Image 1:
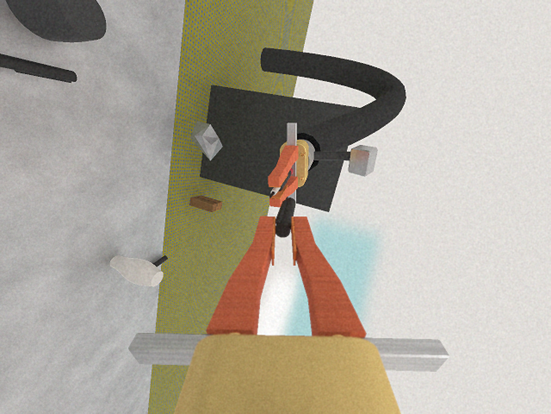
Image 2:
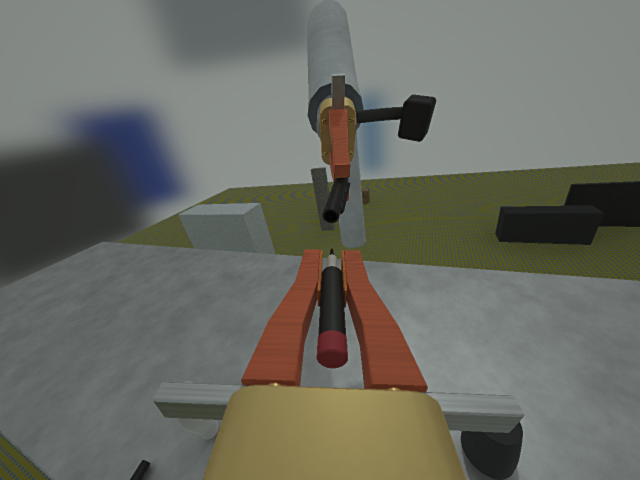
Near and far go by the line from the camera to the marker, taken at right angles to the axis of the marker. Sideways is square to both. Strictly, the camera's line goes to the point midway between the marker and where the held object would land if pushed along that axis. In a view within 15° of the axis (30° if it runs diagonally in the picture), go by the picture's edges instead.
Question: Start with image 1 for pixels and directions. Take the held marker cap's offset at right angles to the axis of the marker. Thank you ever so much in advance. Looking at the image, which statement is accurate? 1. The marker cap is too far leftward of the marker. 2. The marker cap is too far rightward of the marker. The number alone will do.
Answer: 2
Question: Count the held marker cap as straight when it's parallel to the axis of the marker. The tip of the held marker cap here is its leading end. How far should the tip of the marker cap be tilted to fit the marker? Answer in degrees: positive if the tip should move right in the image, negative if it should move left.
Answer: +2°
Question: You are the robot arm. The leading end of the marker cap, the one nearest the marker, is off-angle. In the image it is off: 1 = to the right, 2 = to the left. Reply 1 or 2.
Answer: 2
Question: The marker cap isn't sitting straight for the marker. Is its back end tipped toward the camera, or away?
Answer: Toward
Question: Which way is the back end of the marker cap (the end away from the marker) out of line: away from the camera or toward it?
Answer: Toward it
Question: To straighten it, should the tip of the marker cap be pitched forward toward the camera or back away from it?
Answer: The tip should be pitched forward toward the camera.
